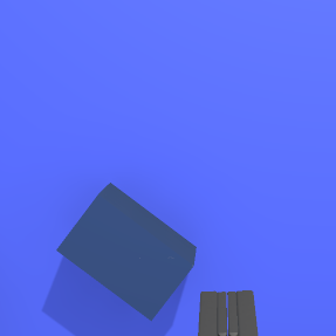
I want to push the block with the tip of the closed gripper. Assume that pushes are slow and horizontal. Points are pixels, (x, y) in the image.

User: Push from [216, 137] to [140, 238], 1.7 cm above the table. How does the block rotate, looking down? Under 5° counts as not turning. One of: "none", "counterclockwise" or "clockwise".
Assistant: none
